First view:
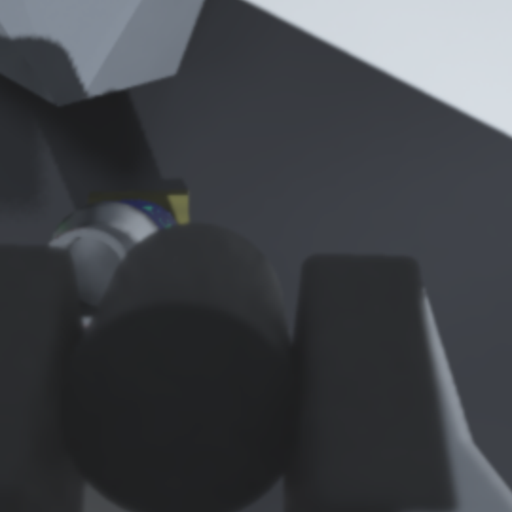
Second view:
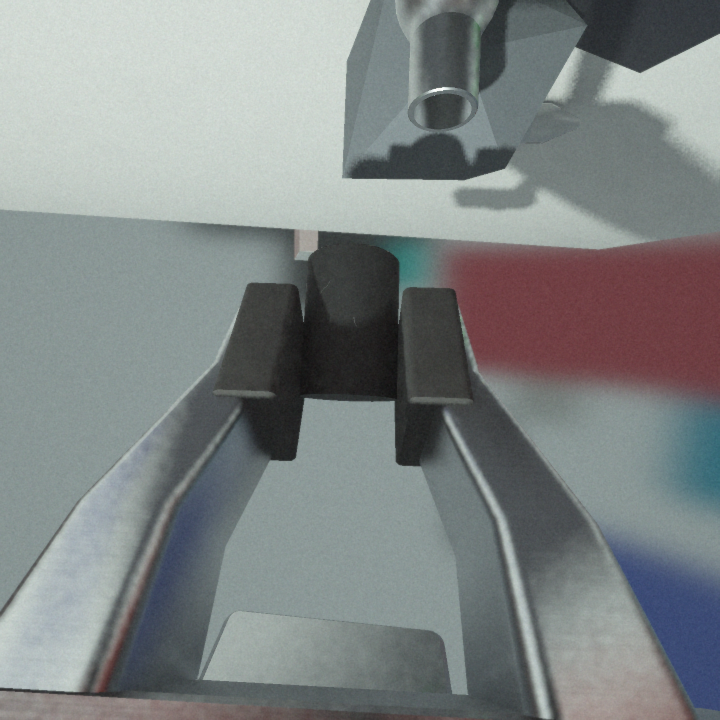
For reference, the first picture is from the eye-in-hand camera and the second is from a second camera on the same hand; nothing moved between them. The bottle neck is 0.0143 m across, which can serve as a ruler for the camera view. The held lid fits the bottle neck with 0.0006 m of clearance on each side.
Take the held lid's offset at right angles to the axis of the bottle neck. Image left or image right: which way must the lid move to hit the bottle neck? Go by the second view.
Image right
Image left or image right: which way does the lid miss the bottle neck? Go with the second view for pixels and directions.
Image left
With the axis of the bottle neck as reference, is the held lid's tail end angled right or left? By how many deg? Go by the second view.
right, 0.9 deg
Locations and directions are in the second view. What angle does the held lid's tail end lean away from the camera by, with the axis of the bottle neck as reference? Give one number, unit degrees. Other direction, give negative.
-10.3
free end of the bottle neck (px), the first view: [85, 277]
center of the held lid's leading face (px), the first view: [195, 310]
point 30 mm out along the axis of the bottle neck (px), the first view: [42, 302]
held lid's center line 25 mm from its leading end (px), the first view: [181, 403]
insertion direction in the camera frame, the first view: [0.03, -0.25, 0.97]
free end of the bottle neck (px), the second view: [442, 112]
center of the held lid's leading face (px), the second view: [353, 263]
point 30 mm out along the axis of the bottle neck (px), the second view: [436, 257]
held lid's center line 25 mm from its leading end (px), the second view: [348, 382]
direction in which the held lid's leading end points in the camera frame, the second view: [0.04, -0.99, 0.17]
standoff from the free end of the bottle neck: 31.9 mm
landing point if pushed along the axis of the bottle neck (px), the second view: [359, 110]
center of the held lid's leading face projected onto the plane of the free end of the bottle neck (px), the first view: [203, 281]
